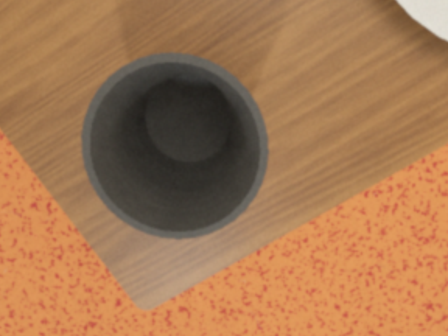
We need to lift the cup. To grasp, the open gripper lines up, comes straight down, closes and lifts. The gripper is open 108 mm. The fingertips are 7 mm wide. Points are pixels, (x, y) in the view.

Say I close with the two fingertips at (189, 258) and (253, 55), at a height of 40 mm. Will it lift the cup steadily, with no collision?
Yes.
